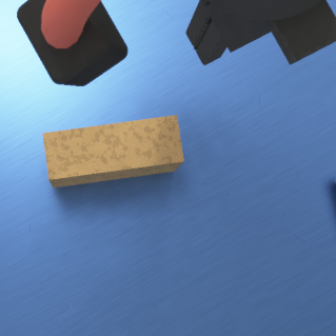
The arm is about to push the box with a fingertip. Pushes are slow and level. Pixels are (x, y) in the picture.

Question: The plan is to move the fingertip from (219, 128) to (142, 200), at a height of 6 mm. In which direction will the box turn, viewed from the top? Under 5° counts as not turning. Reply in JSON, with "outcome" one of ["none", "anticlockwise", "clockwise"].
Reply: {"outcome": "clockwise"}
